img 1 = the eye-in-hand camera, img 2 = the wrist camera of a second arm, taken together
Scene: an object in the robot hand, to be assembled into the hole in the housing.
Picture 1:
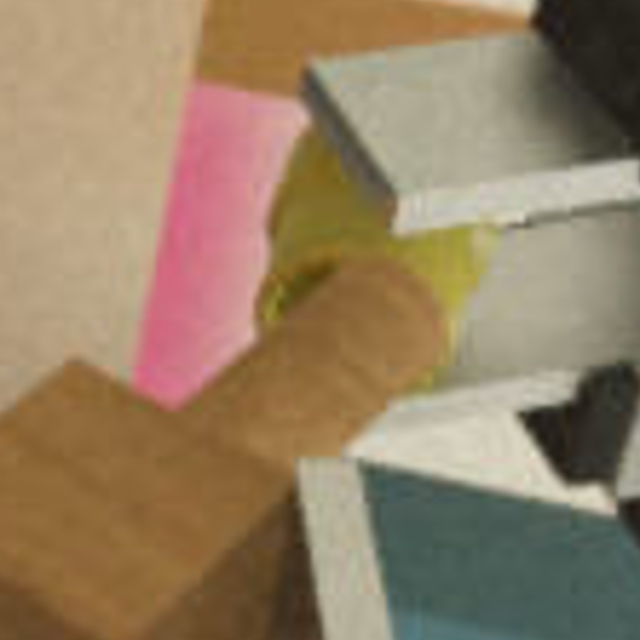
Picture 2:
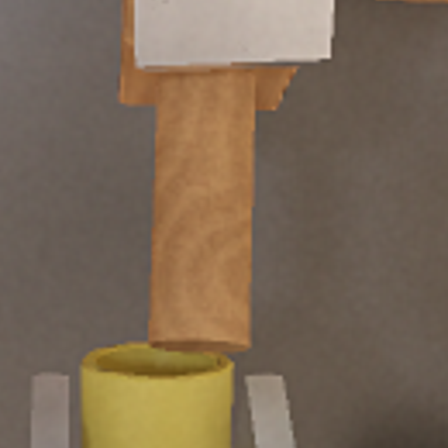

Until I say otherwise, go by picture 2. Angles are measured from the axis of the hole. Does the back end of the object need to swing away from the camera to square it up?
No

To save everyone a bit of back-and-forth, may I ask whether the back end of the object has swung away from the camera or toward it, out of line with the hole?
Away

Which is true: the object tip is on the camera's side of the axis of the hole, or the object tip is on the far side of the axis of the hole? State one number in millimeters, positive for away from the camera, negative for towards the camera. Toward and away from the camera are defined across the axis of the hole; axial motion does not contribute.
-2.6

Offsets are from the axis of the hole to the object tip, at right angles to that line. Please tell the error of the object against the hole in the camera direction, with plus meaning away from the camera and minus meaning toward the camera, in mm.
-2.6 mm

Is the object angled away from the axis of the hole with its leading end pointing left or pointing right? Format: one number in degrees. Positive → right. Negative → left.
-1
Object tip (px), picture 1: x=388, y=314
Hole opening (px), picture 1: x=351, y=329
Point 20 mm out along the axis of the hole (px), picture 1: x=308, y=480
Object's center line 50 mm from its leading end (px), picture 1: x=33, y=636
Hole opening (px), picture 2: x=156, y=359
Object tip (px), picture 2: x=198, y=346
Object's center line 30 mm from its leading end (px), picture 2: x=205, y=99
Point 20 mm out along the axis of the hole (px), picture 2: x=159, y=191
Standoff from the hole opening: 2.3 mm
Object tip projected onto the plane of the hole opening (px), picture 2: x=197, y=365
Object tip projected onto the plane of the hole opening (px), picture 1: x=392, y=298
